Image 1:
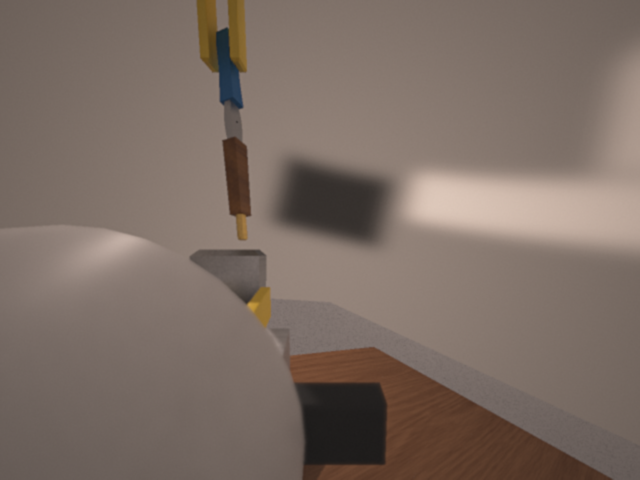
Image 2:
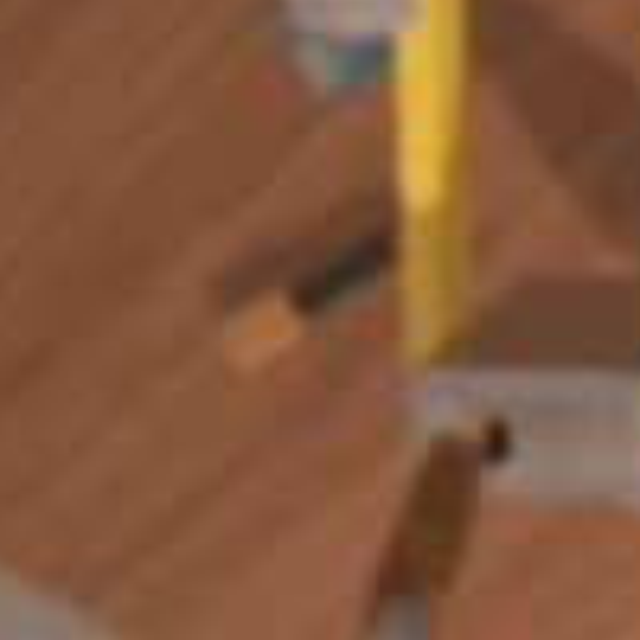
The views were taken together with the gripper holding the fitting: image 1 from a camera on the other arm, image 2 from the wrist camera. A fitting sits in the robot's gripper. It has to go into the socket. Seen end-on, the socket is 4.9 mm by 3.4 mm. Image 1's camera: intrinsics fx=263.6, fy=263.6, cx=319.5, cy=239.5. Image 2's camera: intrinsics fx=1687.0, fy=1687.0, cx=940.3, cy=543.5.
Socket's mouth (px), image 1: [240, 249]
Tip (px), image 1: [242, 239]
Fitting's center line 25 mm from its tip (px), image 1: [237, 177]
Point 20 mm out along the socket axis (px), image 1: [241, 198]
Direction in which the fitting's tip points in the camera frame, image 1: [0.13, 0.98, -0.16]
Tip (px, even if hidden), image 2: [468, 430]
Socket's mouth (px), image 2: [494, 442]
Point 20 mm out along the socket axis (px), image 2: [437, 504]
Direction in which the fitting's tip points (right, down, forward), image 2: [-0.12, -0.44, 0.89]
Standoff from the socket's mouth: 3.7 mm
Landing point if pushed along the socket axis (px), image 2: [478, 420]
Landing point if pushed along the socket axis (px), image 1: [242, 249]
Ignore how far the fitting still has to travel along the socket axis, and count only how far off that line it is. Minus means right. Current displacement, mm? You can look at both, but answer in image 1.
-0.7 mm
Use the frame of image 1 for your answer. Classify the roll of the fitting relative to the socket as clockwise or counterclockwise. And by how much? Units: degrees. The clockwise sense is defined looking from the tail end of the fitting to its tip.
Can't tell exactly from this view: probably between 40° clockwise and 6° clockwise. A closer look or another angle would help.
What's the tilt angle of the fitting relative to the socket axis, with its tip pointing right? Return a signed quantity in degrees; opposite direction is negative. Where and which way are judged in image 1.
5
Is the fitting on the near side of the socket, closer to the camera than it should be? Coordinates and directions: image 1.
Yes
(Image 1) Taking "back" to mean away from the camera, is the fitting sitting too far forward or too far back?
too far forward
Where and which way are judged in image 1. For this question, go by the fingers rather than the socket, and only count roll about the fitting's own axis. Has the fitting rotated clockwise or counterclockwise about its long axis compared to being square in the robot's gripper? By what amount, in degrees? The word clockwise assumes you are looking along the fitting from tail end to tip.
Can't tell exactly from this view: probably between 36° clockwise and 2° clockwise. I'd look again from closer, or from another side.
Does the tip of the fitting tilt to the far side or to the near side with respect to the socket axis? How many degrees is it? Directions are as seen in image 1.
Near side, 9°
